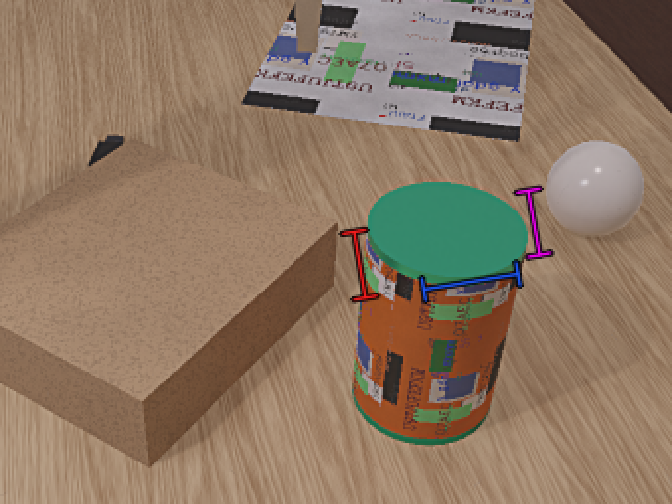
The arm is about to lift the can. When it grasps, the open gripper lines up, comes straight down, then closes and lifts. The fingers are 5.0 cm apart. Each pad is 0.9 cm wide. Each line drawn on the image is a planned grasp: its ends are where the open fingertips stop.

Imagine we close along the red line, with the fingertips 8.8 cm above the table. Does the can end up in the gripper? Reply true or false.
false
